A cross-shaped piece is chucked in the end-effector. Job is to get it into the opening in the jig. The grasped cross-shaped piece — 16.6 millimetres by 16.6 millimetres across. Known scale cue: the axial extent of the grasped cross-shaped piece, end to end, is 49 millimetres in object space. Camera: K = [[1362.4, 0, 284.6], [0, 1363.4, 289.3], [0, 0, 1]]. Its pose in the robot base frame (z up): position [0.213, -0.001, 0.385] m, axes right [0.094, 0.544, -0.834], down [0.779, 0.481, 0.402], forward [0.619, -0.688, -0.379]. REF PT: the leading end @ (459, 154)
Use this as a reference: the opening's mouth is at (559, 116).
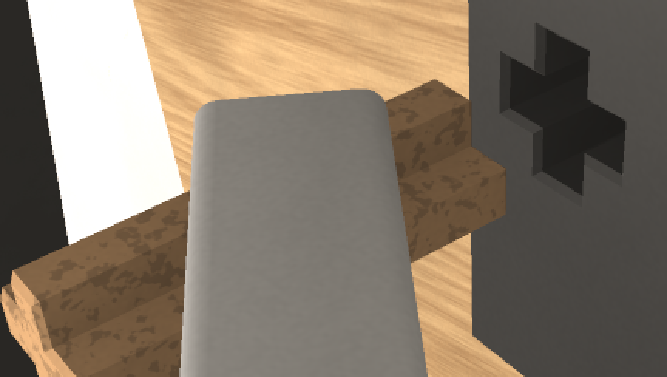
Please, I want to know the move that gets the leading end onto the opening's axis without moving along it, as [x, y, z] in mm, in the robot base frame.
[-3.8, 5.8, 0.0]
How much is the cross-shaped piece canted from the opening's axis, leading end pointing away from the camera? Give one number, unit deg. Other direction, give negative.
-1
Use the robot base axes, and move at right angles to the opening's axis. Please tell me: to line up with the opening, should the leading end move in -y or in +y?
+y
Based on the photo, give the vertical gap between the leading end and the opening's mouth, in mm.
8.6 mm
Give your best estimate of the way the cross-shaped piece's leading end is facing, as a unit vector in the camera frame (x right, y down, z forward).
[0.83, -0.42, 0.37]
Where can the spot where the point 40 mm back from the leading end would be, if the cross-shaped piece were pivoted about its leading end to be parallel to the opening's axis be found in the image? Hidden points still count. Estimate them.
(127, 308)
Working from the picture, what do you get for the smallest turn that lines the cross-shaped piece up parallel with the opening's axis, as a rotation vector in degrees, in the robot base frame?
[0, -1, 0]
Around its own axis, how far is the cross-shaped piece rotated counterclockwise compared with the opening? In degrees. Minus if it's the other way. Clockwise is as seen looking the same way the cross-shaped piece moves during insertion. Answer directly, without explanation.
-1
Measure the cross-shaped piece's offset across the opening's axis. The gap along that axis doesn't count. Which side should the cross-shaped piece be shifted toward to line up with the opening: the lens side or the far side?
the lens side
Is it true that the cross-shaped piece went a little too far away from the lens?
Yes
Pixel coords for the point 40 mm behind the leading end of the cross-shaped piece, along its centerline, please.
(128, 314)
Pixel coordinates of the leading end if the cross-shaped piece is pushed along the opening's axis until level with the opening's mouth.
(521, 125)
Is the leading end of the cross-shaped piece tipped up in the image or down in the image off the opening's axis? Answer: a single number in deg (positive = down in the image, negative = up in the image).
-1
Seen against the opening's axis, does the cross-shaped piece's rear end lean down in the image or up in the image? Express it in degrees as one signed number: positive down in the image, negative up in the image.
1
